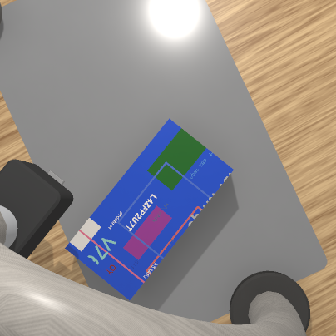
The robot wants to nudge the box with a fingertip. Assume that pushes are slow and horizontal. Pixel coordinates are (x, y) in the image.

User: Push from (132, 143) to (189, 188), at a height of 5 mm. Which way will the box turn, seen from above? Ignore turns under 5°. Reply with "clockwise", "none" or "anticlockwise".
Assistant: clockwise

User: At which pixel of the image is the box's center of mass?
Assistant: (151, 208)

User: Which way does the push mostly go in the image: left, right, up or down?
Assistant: right
